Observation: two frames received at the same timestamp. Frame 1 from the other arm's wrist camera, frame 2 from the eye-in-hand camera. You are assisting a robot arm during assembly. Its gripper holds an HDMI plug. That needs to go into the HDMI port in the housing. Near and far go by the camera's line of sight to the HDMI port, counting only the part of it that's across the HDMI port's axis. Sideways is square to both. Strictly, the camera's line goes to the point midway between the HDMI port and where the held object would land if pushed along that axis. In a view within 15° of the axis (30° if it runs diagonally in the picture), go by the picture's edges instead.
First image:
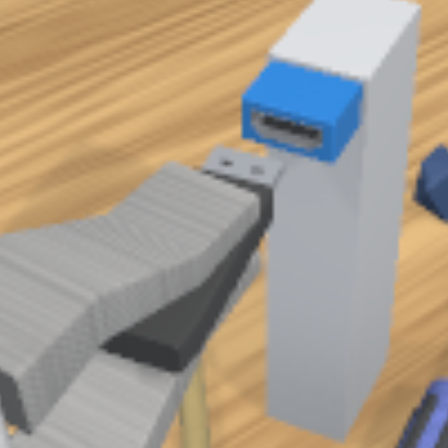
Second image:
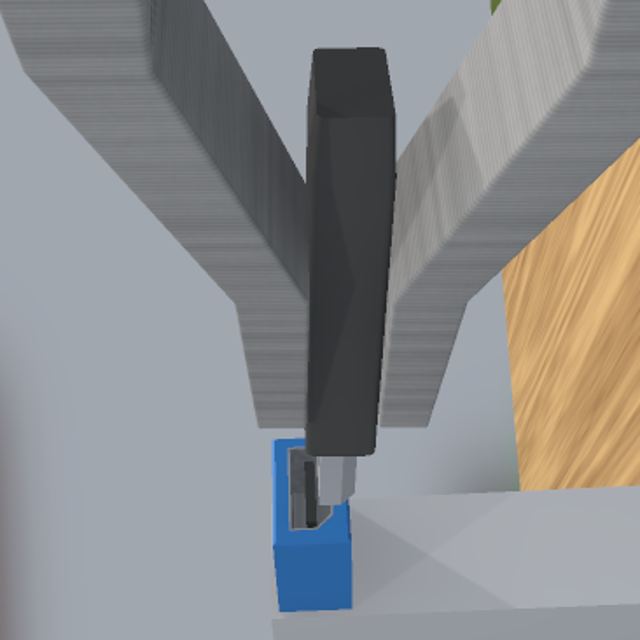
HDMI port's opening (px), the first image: (286, 131)
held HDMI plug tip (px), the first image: (250, 161)
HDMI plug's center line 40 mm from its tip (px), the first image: (161, 308)
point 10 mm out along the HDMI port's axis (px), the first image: (264, 160)
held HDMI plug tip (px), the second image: (335, 468)
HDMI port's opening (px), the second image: (310, 486)
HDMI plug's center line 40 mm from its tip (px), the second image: (348, 175)
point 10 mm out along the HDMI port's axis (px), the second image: (307, 433)
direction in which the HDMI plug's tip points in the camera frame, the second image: [0.01, 0.68, 0.73]
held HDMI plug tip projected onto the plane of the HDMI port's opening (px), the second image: (336, 508)
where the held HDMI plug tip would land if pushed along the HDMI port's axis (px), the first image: (267, 139)
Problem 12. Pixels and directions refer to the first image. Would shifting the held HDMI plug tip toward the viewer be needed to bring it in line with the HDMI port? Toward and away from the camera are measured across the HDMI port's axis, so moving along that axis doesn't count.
yes
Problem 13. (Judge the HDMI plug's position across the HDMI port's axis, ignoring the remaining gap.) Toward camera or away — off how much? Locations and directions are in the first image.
5 mm away from the camera.
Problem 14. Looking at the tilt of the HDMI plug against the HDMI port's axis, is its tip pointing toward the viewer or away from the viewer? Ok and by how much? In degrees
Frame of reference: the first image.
toward, 1°
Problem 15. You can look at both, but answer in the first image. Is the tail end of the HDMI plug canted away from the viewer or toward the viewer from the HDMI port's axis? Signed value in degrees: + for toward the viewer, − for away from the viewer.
-1
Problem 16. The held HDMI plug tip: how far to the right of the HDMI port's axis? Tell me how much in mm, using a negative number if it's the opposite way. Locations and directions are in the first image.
-2
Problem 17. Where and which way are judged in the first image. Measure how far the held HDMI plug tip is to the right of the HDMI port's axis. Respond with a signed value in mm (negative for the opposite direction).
-2
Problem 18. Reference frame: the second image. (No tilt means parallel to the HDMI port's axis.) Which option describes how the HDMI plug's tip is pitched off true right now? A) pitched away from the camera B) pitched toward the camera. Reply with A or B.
B
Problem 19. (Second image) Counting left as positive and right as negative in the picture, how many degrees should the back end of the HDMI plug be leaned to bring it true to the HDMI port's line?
3°
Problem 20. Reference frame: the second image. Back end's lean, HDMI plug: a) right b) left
a
